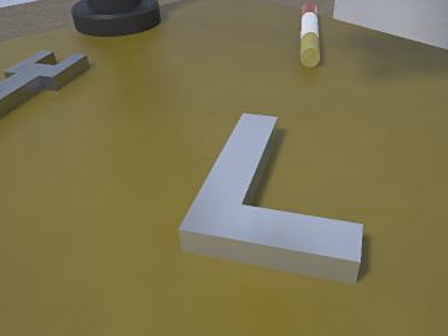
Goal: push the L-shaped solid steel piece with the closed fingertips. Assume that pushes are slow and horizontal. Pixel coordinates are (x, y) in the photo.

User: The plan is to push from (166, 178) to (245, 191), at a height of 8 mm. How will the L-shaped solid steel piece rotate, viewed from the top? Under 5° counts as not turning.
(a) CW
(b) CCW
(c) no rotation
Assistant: c
